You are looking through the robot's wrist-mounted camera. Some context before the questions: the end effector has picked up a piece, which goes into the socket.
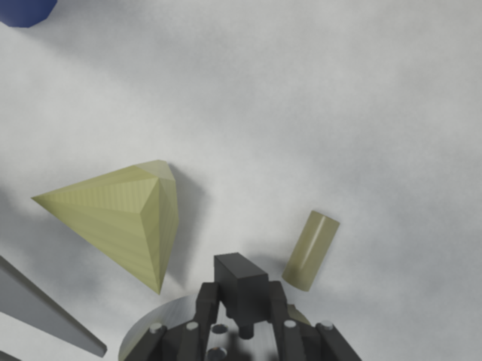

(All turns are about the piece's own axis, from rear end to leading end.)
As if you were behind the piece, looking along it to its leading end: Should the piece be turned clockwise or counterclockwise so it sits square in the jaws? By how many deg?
Clockwise, 21.5 deg

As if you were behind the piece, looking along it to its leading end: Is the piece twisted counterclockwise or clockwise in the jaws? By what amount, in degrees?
Counterclockwise, 21.5 deg

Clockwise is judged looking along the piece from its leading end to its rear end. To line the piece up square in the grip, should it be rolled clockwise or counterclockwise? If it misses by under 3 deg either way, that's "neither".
Counterclockwise

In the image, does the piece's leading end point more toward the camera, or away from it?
Away
